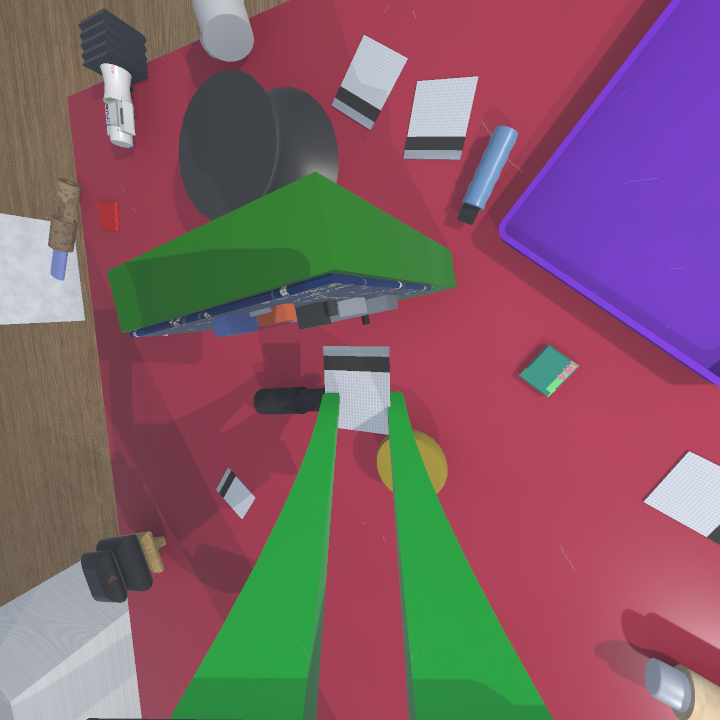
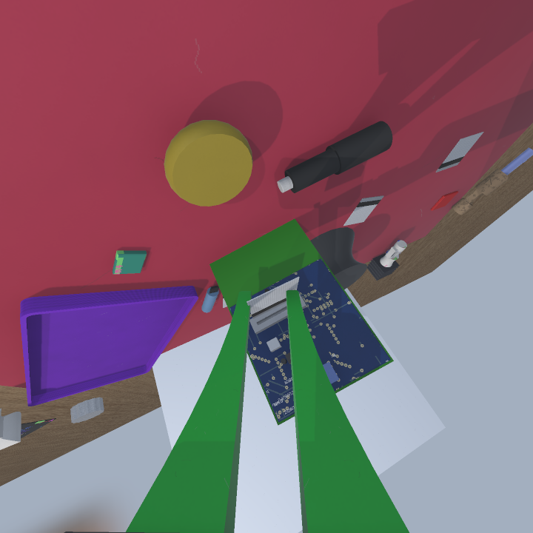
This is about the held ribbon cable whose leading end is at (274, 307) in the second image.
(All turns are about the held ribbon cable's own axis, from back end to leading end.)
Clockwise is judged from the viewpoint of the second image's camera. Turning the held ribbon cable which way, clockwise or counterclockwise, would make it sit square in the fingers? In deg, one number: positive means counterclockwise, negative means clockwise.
-26
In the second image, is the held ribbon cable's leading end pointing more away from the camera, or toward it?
Away
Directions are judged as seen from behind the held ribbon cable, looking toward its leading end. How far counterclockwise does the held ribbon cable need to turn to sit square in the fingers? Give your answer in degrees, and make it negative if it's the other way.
-26
